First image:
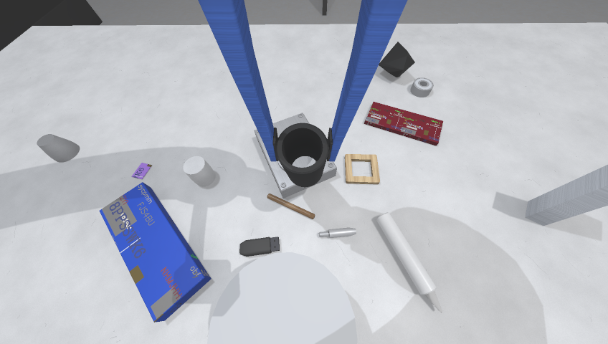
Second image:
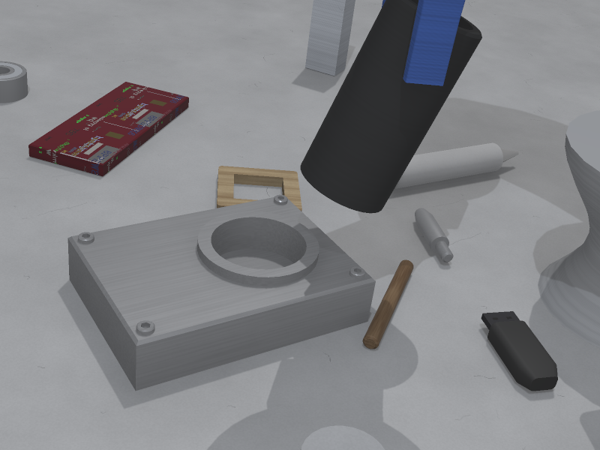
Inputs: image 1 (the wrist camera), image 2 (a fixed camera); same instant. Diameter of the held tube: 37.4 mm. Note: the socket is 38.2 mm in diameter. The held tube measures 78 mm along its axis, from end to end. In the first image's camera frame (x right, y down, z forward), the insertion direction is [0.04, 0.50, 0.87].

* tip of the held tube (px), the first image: (305, 169)
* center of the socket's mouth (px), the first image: (296, 155)
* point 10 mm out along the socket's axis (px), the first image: (296, 150)
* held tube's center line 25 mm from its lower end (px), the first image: (304, 164)
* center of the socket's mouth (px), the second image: (259, 242)
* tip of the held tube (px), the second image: (342, 185)
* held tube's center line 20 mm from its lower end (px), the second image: (365, 143)
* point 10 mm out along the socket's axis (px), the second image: (261, 220)
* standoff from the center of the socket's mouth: 21 mm
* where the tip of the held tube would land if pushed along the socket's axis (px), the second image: (335, 230)
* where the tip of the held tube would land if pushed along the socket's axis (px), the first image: (305, 179)
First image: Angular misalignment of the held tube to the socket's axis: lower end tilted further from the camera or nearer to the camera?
further
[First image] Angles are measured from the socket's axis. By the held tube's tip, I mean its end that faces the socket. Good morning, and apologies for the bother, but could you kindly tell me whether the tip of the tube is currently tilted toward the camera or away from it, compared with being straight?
Away
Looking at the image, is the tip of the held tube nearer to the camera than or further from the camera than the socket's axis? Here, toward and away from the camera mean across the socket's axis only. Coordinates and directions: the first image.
nearer
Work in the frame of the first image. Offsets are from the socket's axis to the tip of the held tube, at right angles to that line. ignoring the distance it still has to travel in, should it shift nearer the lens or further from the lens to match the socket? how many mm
further from the lens, 33 mm
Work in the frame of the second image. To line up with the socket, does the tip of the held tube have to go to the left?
yes
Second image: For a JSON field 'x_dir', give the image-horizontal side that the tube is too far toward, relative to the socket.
right
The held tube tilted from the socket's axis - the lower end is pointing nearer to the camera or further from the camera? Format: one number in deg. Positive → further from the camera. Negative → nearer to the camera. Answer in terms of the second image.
-4
